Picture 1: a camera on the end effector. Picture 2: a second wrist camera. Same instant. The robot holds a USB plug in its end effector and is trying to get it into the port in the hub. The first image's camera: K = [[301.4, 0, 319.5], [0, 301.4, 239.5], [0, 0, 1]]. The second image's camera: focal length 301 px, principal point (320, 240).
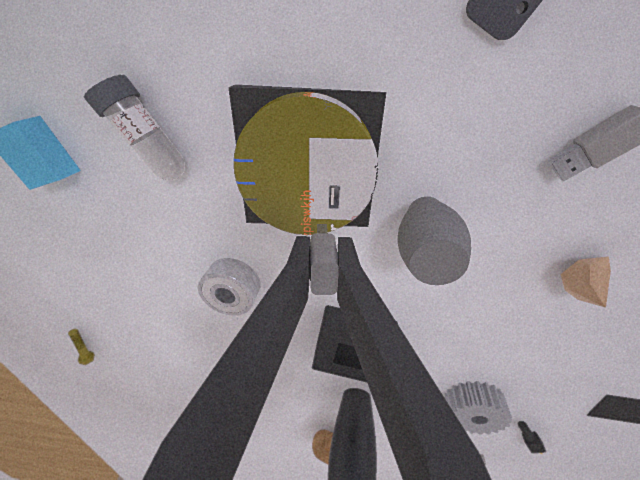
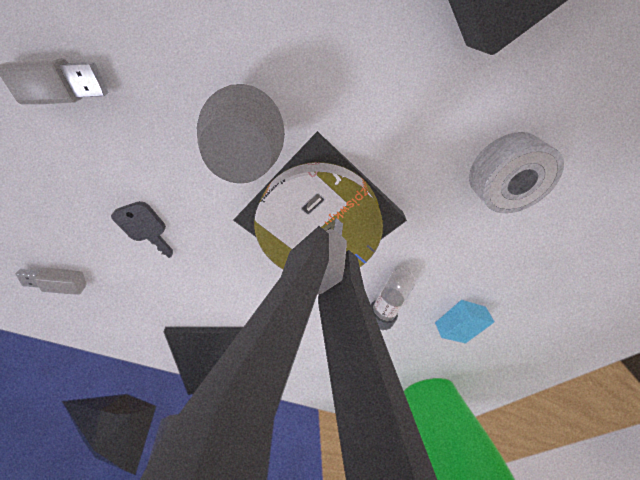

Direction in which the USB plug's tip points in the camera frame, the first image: [-0.03, -0.49, 0.87]
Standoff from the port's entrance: 24.7 mm
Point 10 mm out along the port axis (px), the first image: (334, 206)
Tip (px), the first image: (321, 235)

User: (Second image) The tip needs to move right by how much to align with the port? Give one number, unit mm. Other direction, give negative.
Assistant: -9.1

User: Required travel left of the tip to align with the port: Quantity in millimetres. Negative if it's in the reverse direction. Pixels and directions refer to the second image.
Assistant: 9.1
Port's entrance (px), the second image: (312, 204)
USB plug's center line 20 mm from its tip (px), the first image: (323, 258)

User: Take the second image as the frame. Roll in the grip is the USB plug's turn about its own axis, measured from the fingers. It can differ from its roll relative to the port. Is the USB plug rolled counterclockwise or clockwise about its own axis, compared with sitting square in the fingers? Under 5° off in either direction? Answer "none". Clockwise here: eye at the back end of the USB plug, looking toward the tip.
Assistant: none
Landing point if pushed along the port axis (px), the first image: (322, 209)
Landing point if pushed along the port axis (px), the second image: (330, 202)

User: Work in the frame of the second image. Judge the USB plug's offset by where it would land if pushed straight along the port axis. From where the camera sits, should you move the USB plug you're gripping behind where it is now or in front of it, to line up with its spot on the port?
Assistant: Behind

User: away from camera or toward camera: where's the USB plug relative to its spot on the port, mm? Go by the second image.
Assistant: toward camera, 1.6 mm
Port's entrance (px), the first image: (334, 197)
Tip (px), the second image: (330, 228)
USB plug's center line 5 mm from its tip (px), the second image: (329, 234)
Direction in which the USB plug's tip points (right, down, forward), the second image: [0.12, -0.59, 0.80]
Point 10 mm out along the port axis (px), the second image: (311, 213)

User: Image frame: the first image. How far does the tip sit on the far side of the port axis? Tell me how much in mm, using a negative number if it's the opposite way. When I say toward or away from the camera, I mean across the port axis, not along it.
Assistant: 7.0

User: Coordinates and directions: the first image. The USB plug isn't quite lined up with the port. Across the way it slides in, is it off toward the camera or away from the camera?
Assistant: away
